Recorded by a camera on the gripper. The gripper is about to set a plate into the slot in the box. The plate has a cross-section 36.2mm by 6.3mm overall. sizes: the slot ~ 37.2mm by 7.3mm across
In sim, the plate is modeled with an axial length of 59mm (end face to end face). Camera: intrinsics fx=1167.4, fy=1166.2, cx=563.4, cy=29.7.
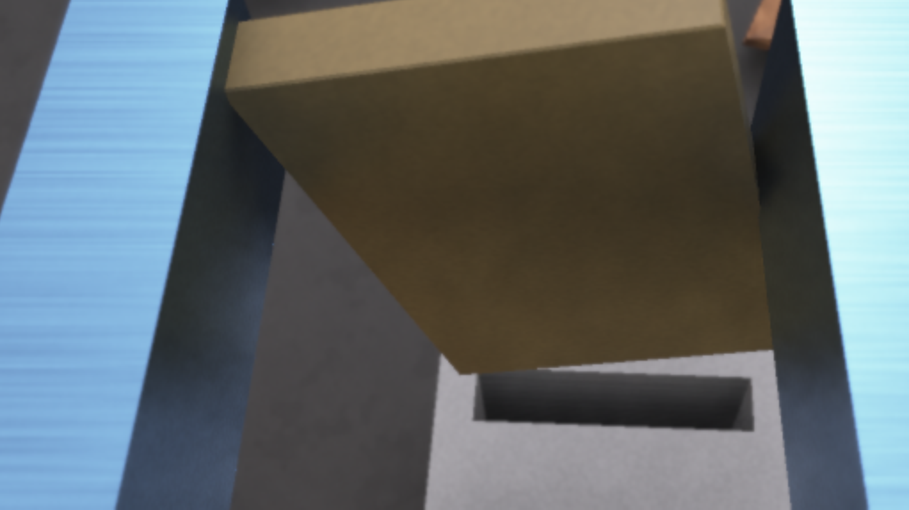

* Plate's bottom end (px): (619, 335)
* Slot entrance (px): (613, 399)
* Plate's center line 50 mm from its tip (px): (499, 93)
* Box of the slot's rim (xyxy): [472, 367, 754, 431]
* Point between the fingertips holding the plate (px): (516, 58)
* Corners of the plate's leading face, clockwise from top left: (463, 322), (781, 293), (788, 349), (460, 376)
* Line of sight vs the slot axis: 18.5 degrees
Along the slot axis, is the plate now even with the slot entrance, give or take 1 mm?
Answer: No
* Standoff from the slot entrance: 31 mm
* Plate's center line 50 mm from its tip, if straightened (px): (644, 87)
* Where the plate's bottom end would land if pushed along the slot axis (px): (610, 423)
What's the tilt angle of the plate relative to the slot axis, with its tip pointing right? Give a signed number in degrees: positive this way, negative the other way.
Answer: 12.7
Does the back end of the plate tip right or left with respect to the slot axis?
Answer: Left
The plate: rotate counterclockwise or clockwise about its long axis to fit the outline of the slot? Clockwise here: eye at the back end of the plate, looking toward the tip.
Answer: Clockwise
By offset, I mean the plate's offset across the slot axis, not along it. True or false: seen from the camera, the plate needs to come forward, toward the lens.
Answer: False
